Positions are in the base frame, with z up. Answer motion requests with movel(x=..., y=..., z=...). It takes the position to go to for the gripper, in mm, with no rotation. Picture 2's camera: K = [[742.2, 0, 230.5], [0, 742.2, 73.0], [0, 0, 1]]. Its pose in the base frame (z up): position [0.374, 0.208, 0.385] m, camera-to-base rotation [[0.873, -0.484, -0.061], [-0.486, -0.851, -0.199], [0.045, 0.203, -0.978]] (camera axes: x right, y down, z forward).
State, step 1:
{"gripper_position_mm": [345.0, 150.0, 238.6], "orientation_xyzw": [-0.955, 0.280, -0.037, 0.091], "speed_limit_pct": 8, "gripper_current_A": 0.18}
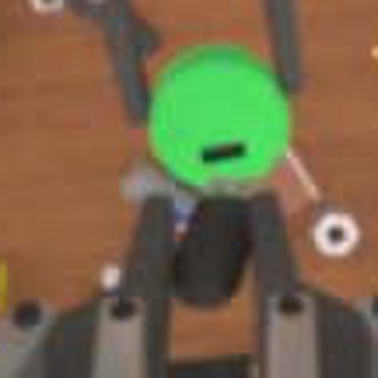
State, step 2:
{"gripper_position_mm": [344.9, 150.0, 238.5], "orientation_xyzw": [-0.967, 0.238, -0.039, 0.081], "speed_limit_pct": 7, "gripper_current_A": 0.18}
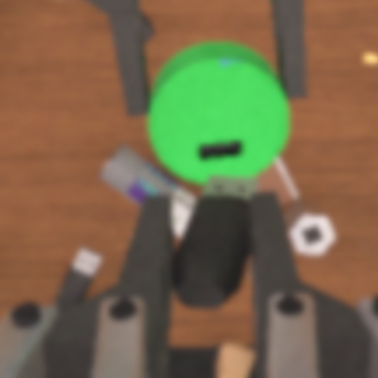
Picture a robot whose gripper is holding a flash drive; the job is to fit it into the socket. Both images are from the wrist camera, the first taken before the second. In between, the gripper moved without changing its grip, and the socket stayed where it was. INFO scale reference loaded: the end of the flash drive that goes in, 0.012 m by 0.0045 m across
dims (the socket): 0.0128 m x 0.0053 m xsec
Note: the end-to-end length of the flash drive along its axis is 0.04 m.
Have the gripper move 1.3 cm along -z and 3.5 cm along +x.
movel(x=379.9, y=150.0, z=225.5)
